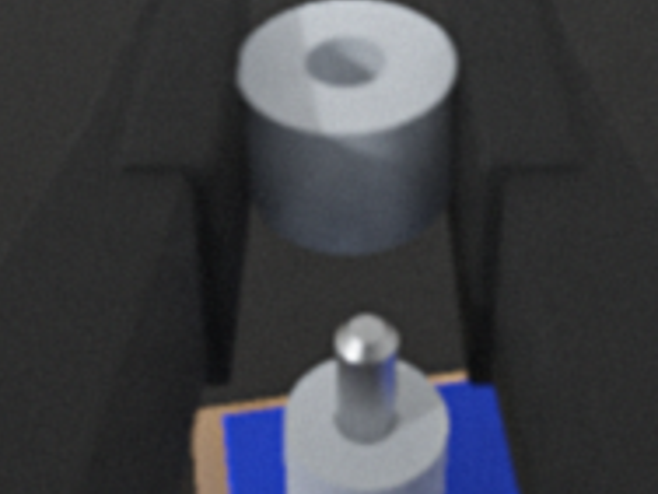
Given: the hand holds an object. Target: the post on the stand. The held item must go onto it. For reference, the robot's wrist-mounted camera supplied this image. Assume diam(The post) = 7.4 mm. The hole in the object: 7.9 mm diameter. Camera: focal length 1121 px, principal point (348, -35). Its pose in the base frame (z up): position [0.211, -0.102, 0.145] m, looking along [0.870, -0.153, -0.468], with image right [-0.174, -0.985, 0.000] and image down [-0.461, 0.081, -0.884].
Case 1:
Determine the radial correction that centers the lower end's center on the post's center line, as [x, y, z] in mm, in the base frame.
[6.8, -3.1, 0.0]
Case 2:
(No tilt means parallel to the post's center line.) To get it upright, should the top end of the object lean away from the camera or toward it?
away
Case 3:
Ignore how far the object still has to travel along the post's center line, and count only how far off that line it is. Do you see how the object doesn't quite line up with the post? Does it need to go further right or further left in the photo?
It needs to go further right.
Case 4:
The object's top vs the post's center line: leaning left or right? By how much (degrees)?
left, 1.9°
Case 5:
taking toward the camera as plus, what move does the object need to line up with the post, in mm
-7.3 mm
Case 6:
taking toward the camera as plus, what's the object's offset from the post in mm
+7.3 mm
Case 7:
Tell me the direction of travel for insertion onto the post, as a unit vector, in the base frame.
[0.00, 0.00, -1.00]
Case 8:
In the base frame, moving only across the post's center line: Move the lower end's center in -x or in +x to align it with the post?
+x
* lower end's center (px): (351, 180)
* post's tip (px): (366, 329)
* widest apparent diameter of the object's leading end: 201 px
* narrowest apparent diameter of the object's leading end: 141 px
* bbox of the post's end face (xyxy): [349, 315, 384, 342]
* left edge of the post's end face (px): (349, 328)
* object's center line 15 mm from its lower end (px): (346, 62)
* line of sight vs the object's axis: 46.4°
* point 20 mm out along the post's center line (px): (368, 196)
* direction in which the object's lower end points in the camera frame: [0.03, 0.84, 0.54]
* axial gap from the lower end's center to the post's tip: 28.1 mm
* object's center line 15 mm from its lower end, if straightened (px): (351, 54)
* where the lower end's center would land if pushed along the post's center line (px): (351, 377)
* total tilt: 5.3°
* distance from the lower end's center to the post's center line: 7.5 mm
